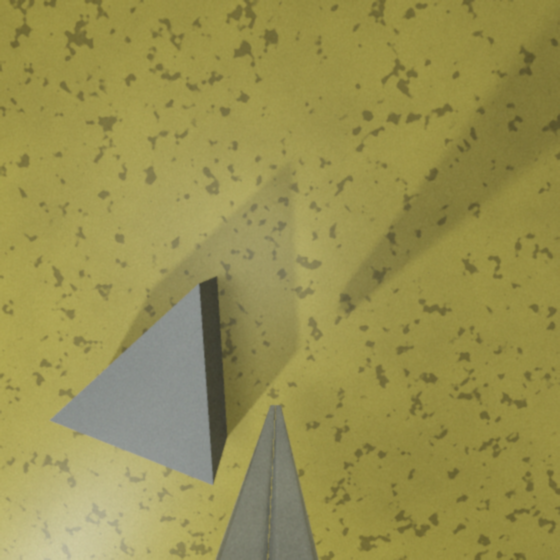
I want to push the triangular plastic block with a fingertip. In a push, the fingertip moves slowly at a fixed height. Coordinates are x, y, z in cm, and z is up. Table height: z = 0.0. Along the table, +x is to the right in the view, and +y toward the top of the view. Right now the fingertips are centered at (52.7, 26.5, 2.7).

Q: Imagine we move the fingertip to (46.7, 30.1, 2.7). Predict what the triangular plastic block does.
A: It slides, and turns counterclockwise by about 40° (seen from above).

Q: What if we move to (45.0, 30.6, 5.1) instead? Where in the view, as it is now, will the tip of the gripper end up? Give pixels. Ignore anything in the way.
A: (23, 327)

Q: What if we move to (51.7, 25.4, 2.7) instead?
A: (250, 439)
